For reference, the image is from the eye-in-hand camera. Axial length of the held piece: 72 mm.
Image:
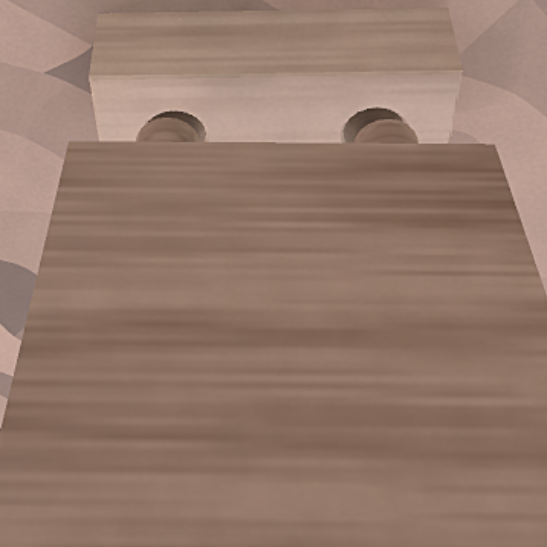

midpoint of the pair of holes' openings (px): [274, 134]
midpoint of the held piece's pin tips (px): [276, 142]
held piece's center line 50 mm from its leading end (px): [290, 432]
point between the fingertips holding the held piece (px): [290, 476]
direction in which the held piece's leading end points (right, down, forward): [0.01, -0.60, 0.80]
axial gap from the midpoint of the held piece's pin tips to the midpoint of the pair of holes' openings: 9.8 mm
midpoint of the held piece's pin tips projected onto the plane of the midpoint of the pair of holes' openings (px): [274, 95]

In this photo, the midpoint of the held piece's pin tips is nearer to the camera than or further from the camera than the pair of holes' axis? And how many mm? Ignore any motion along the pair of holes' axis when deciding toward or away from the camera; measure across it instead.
nearer, 7.6 mm

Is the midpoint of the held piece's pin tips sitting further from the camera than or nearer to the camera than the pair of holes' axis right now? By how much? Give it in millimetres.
nearer, 7.6 mm

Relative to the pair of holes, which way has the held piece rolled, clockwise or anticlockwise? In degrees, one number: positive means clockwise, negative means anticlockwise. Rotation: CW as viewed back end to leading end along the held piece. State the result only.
1

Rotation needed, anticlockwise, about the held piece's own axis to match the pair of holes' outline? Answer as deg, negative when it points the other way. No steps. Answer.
1

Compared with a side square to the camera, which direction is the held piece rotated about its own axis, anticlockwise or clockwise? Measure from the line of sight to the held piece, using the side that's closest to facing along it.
clockwise

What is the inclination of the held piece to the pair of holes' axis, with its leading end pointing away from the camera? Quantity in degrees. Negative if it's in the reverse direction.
9

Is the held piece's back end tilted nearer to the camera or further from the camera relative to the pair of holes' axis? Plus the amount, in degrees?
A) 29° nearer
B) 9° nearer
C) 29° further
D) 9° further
B
